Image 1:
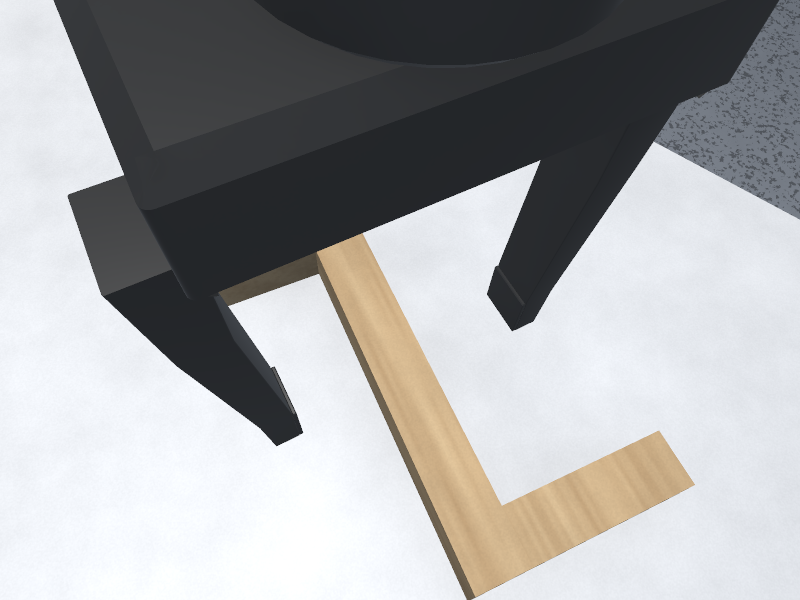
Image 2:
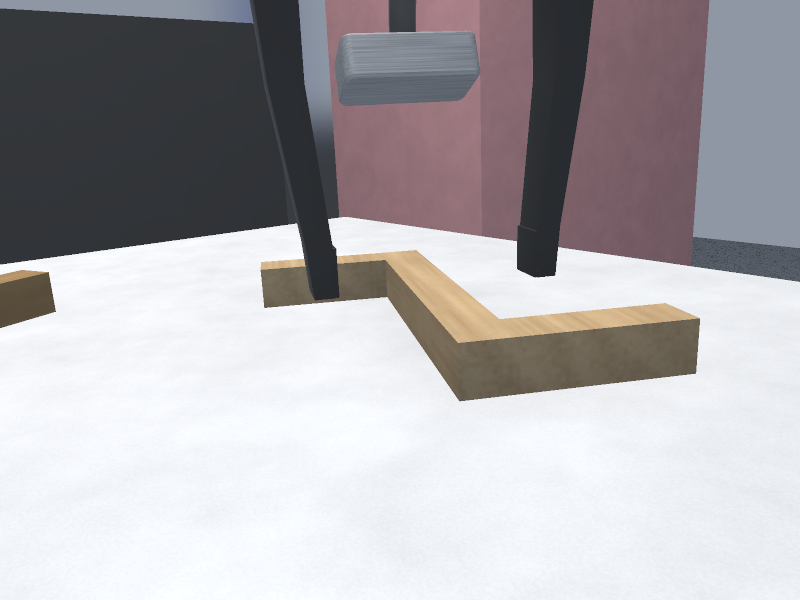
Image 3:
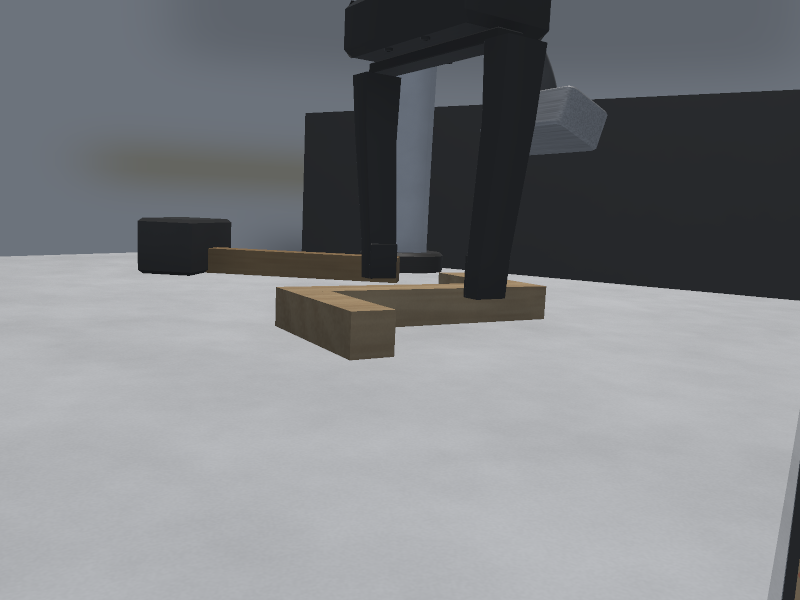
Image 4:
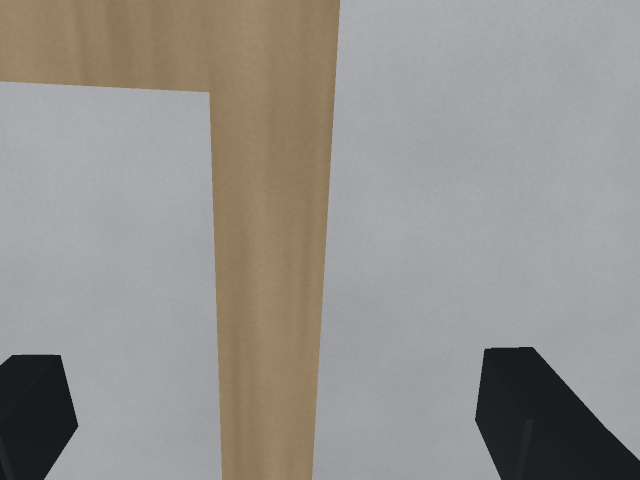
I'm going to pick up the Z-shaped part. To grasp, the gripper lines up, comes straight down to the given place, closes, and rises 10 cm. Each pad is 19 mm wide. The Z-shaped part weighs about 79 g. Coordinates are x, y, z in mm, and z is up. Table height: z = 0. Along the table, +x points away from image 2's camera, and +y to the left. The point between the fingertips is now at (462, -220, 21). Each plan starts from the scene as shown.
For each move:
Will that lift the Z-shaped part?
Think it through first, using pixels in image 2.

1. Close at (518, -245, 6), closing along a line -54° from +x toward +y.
Open fingertips: (411, 297) and (534, 269)
Their height above the table: 6 mm
Way in: a finger hits the Z-shaped part at (421, 273).
Answer: No

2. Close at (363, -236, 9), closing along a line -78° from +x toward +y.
Open fingertips: (362, 406) and (634, 372)
Their height above the table: 9 mm
Way in: clear.
Between the pads: nothing. They close 5 mm to the side of it.
Answer: No

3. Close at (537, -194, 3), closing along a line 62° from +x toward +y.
Open fingertips: (318, 279) and (454, 290)
Their height above the table: 3 mm
Way in: clear.
The fingers overlap it by 18 mm from their tips.
They meet a corner or a slope.
That's too steep for friction to hold.
Answer: No

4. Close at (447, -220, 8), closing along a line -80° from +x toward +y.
Open fingertips: (336, 329) and (536, 311)
Their height above the table: 8 mm
Way in: clear.
The fingers overlap it by 13 mm from their tips.
Width at the pads: 21 mm
Once gripped, the pads press on it head-on.
Weight: about 79 g
Center of mass: (432, 305), 14 mm horizontally from the middle of where it's gripped
The pads can hold that.
Answer: Yes

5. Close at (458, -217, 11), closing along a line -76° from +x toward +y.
Open fingertips: (332, 316) and (522, 295)
Their height above the table: 11 mm
Way in: clear.
The fingers overlap it by 10 mm from their tips.
Width at the pads: 21 mm
Once gripped, the pads press on it head-on.
Weight: about 79 g
Center of mass: (432, 305), 2 mm horizontally from the middle of where it's gripped
The pads can hold that.
Answer: Yes

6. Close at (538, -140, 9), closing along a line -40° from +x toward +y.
Open fingertips: (221, 295) and (342, 263)
Their height above the table: 9 mm
Way in: clear.
The fingers overlap it by 12 mm from their tips.
They meet a corner or a slope.
That's too steep for friction to hold.
Answer: No
